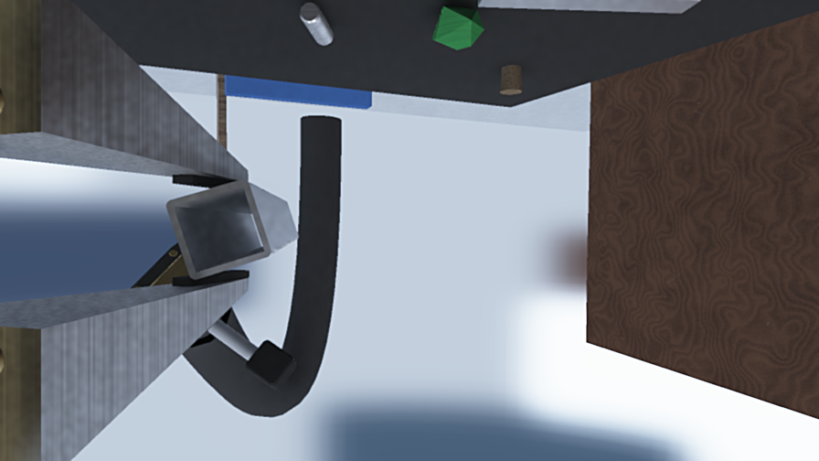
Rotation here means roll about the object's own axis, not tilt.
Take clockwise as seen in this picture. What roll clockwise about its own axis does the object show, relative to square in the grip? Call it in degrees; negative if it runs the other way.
-18
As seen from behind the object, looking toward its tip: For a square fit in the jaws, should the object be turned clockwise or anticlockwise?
clockwise
